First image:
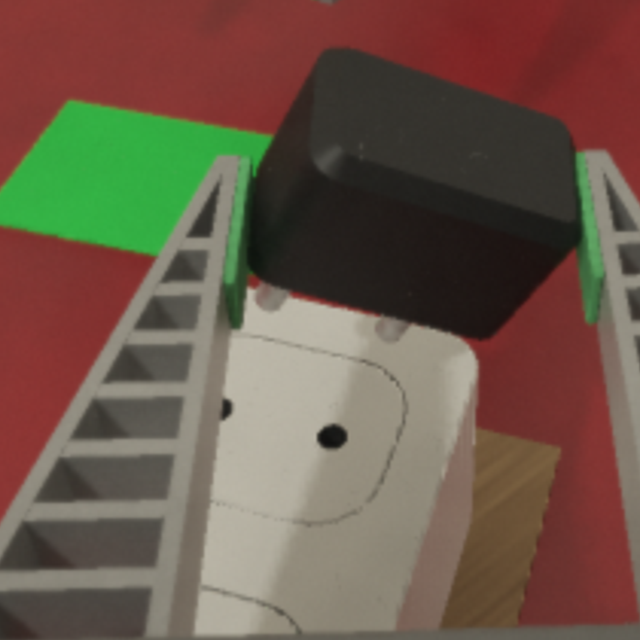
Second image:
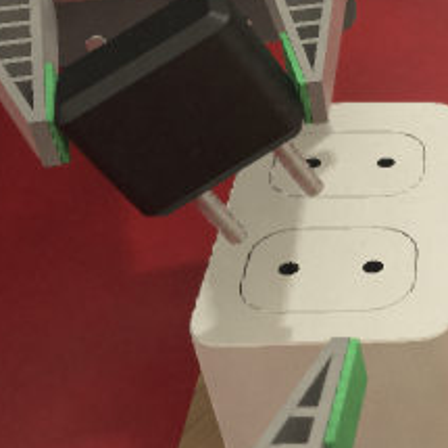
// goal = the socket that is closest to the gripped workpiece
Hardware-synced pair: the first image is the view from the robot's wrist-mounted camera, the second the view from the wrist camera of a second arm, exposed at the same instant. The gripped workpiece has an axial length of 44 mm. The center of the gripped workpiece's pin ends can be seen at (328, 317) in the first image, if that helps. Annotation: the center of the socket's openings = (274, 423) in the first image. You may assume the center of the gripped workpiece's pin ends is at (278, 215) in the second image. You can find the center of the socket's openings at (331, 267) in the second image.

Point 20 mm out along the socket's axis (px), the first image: (263, 340)
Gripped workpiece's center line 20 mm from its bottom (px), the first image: (382, 242)
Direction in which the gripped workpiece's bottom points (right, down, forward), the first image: [-0.44, 0.60, 0.66]
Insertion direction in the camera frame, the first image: [-0.02, 0.75, 0.67]
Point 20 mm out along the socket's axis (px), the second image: (318, 196)
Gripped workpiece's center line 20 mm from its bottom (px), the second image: (217, 143)
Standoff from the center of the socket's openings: 20.0 mm
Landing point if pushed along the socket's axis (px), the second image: (293, 287)
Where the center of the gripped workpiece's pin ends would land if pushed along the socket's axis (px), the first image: (334, 399)
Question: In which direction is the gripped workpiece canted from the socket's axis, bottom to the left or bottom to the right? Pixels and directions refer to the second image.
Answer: Right
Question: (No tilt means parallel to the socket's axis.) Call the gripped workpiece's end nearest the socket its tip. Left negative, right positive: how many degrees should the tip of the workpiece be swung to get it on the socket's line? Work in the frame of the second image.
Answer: -26°
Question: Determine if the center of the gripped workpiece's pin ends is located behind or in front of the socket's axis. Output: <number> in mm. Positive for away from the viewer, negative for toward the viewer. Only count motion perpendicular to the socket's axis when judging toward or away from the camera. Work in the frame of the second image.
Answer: -4.9
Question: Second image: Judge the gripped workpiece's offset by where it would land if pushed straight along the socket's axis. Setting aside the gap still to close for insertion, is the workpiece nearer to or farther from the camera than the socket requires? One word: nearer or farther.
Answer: nearer
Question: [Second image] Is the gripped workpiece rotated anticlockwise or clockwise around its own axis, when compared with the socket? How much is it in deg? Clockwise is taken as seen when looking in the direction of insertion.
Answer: 17 deg anticlockwise
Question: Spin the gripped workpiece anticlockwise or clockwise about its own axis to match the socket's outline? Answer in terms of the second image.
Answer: Clockwise
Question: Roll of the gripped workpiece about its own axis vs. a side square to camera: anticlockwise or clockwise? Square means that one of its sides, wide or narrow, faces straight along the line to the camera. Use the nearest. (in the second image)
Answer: Clockwise
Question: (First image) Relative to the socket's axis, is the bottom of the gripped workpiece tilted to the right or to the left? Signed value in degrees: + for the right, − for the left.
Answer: -24
